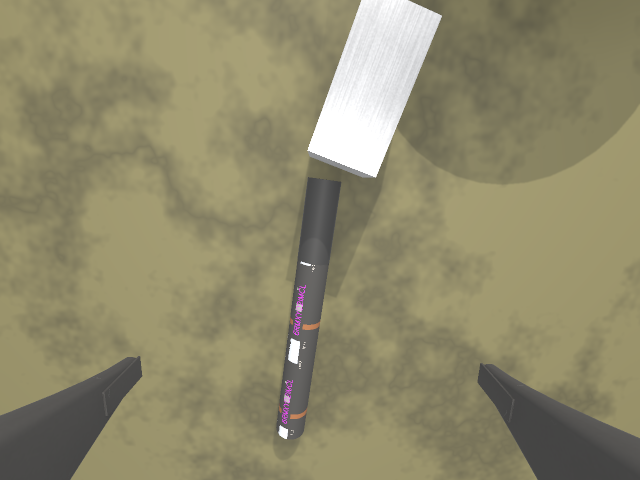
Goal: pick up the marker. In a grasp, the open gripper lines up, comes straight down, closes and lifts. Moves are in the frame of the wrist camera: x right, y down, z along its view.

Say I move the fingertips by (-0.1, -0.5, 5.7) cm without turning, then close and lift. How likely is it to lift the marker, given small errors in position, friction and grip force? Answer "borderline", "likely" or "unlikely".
unlikely

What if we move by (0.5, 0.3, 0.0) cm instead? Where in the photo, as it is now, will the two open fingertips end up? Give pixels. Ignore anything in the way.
(157, 376) and (494, 382)

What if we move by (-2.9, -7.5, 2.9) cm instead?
(112, 148) and (367, 155)

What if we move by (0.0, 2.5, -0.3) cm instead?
(134, 457) and (484, 462)
